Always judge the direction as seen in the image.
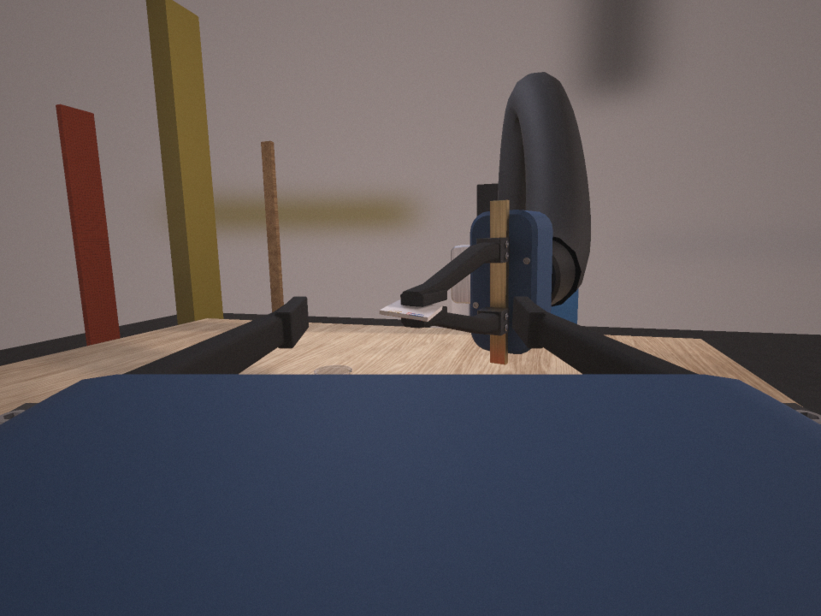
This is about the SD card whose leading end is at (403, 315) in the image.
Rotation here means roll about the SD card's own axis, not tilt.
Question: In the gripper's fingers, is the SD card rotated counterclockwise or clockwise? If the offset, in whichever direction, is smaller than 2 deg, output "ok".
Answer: clockwise
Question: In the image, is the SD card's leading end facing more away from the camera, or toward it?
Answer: toward
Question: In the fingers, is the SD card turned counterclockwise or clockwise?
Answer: clockwise
